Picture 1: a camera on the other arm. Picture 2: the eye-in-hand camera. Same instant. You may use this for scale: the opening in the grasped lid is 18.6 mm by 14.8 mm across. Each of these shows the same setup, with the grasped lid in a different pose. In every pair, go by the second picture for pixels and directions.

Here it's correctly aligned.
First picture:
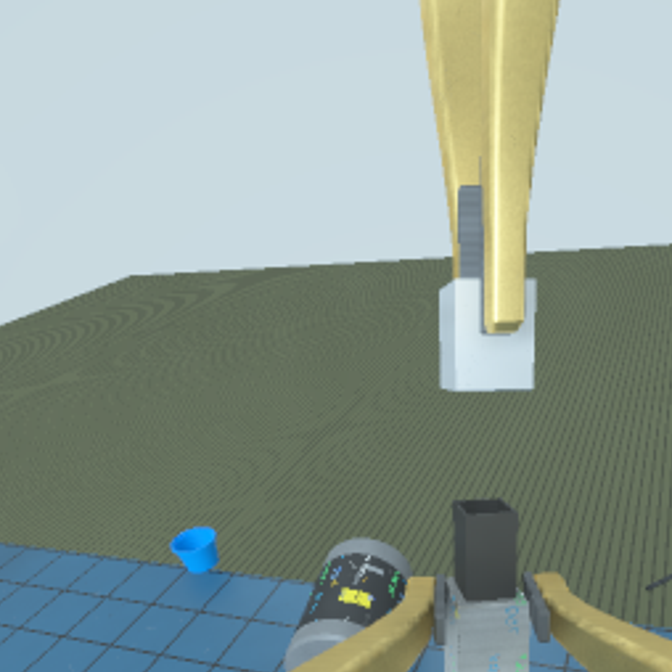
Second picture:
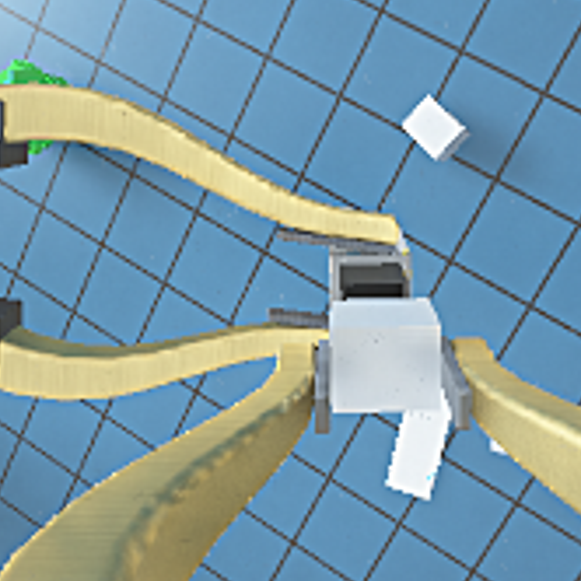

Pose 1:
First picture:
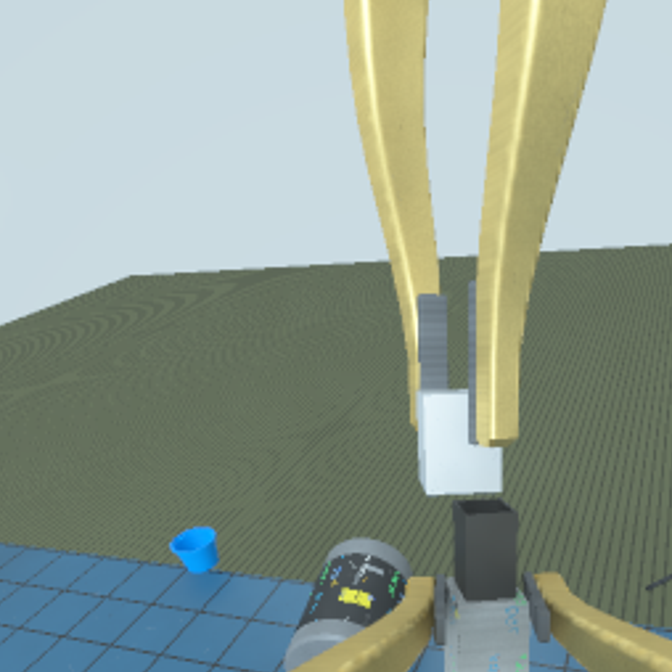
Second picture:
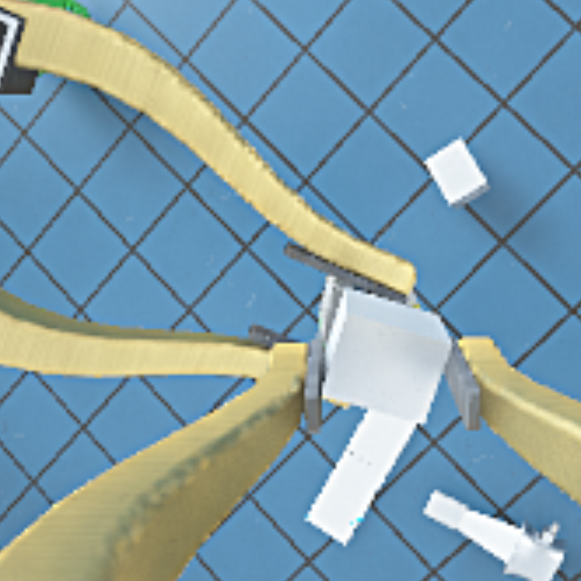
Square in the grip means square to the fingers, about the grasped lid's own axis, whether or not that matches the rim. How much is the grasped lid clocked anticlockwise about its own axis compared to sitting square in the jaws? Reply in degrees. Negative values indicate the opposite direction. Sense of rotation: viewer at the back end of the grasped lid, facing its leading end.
-18.5
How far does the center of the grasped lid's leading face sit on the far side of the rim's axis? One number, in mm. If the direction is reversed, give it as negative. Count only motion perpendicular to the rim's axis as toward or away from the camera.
-6.0
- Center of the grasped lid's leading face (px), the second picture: [379, 337]
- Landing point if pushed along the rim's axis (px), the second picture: [378, 330]

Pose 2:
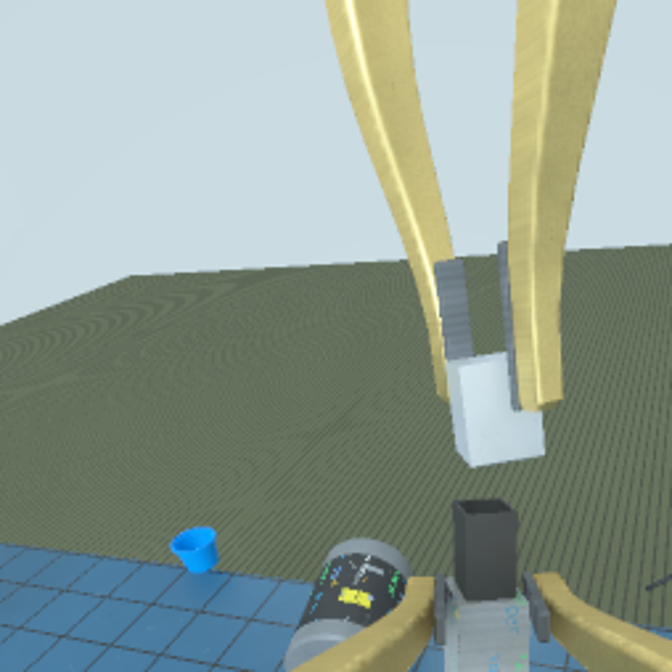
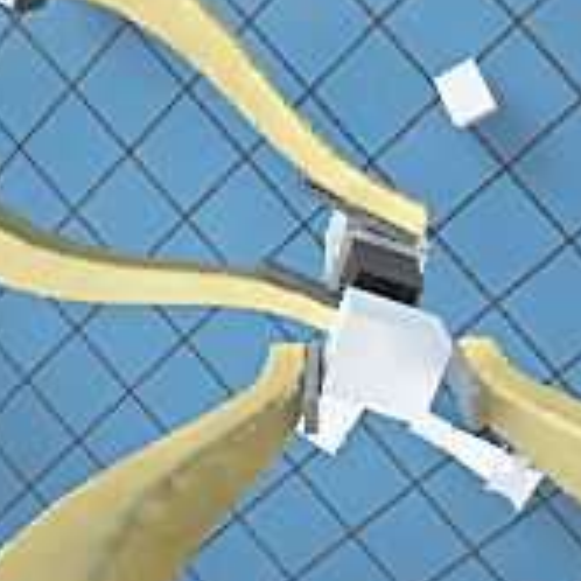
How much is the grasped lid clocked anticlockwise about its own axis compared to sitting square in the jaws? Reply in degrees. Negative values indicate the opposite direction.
-20.6
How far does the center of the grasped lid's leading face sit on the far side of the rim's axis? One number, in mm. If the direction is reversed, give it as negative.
3.1
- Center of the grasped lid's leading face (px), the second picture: [380, 337]
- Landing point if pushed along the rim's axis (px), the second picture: [376, 314]

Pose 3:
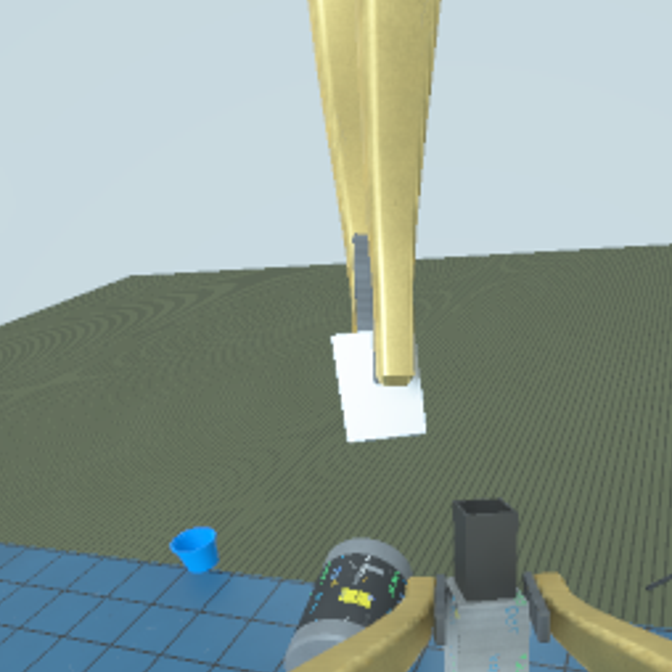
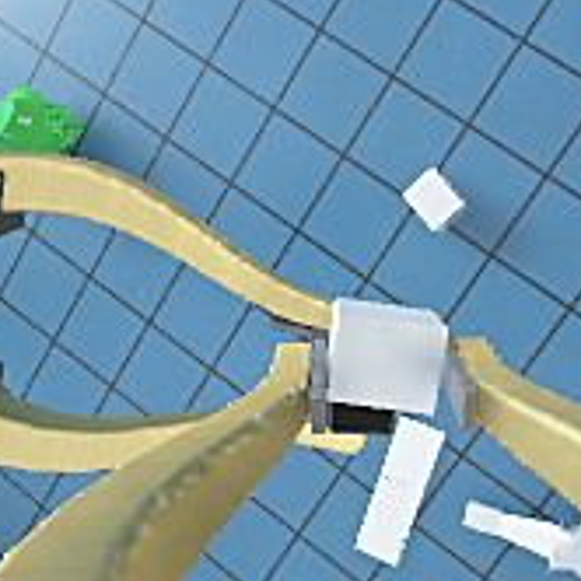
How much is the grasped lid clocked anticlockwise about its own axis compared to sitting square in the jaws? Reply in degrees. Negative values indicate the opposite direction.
-10.0
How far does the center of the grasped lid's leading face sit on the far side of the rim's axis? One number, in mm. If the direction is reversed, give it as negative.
-22.3
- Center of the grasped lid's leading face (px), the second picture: [377, 342]
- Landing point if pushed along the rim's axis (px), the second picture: [373, 321]

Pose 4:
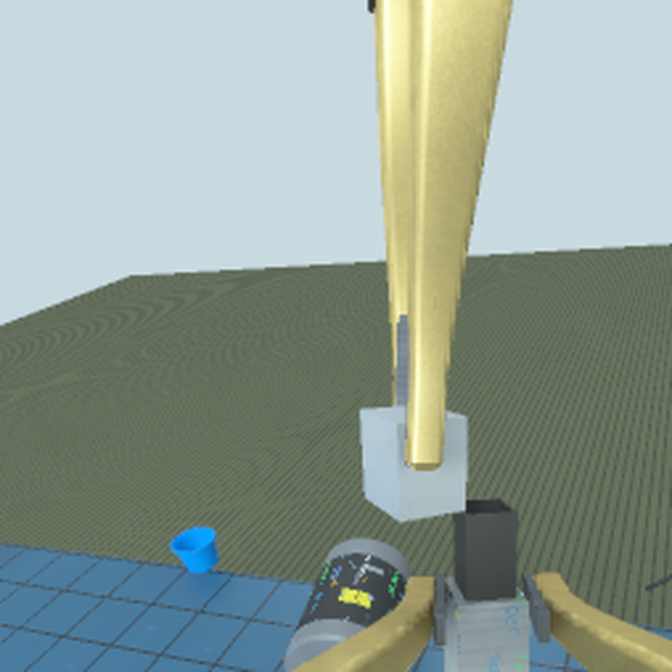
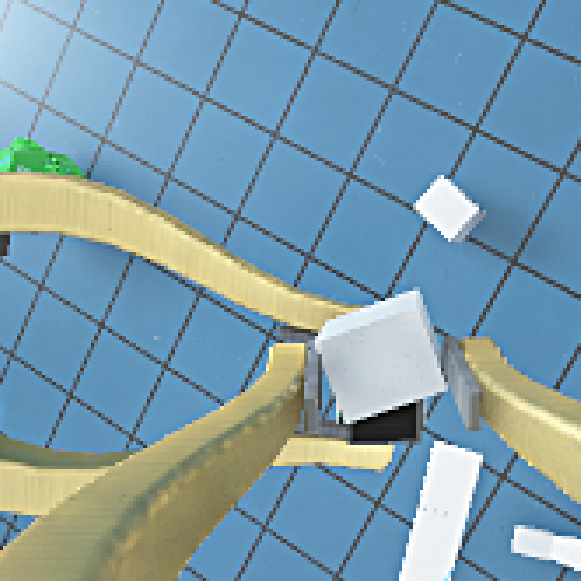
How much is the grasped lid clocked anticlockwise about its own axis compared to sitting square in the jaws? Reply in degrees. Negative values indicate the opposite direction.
19.5
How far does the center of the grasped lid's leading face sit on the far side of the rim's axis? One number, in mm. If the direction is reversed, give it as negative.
-17.3
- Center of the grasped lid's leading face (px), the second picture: [386, 341]
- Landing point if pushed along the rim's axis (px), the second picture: [386, 339]
